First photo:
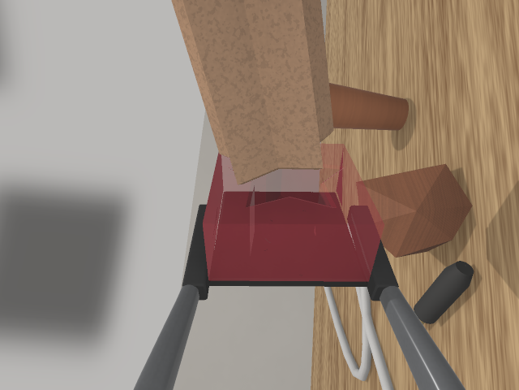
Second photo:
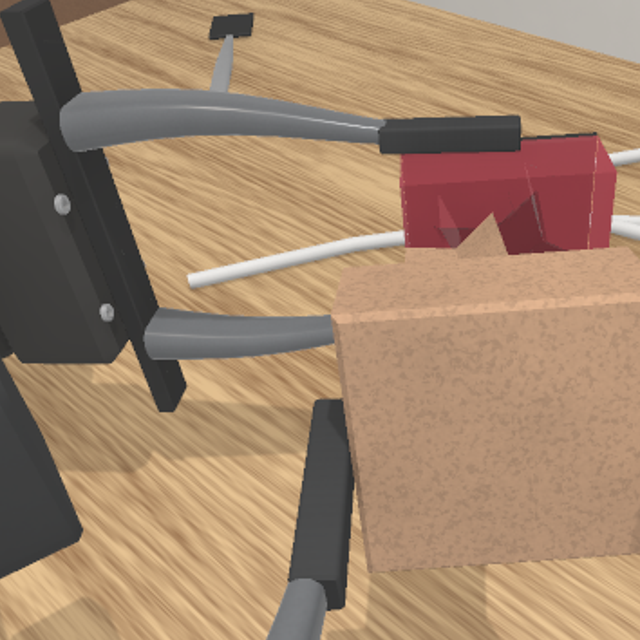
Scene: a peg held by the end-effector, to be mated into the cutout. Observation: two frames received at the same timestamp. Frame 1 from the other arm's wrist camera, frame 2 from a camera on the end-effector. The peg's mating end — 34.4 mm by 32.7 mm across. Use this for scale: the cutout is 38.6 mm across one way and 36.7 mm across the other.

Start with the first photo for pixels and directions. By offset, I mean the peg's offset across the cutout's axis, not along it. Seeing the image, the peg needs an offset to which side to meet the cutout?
The right
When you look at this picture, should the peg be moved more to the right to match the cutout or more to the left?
right
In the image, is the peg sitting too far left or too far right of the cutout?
Left
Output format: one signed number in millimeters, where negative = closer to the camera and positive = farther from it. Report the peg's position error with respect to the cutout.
-10.3
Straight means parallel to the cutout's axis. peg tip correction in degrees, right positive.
-13
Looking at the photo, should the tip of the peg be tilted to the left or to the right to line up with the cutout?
To the left.
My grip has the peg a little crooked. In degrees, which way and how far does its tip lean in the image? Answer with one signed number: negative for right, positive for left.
-13°
